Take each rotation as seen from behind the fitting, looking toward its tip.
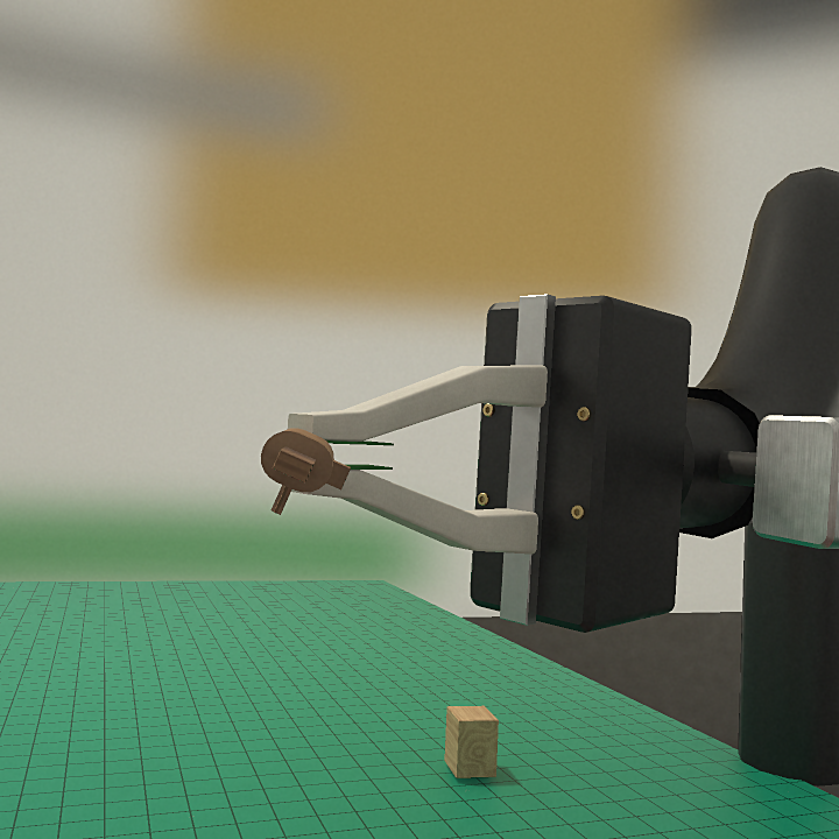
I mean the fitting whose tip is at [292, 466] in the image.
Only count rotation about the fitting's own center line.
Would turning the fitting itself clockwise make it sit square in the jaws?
Yes
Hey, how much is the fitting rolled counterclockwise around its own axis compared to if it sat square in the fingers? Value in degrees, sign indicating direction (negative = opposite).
20
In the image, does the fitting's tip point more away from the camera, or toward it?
Toward
